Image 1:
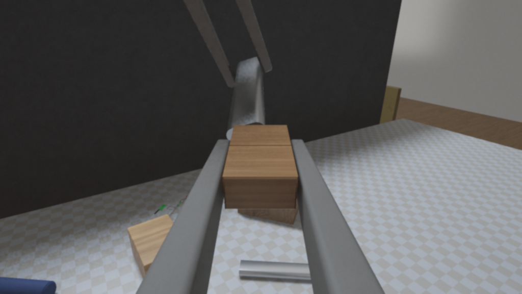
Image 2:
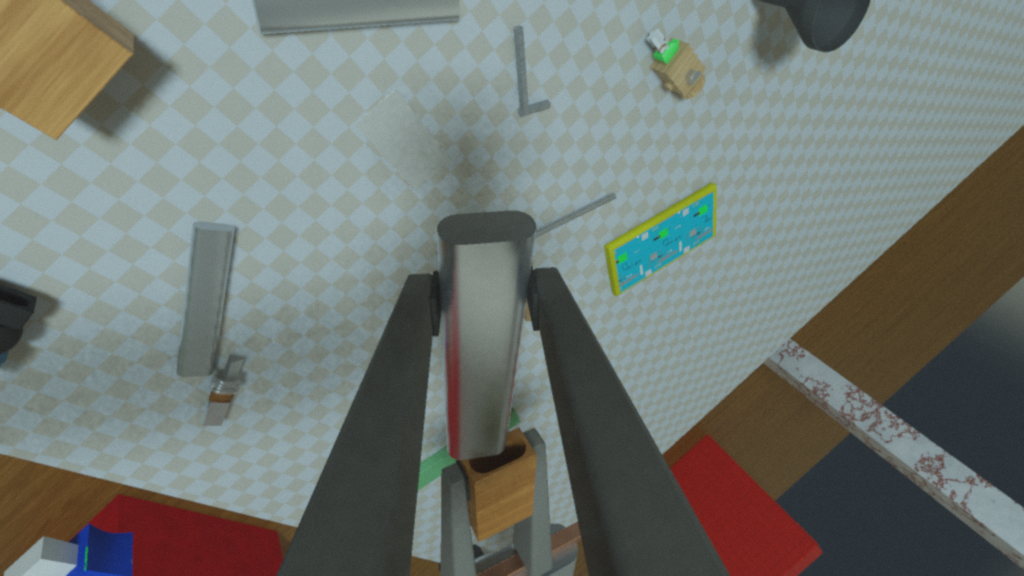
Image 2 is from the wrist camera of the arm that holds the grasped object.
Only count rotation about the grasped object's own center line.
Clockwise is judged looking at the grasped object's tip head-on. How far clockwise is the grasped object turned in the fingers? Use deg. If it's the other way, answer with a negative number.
6.2
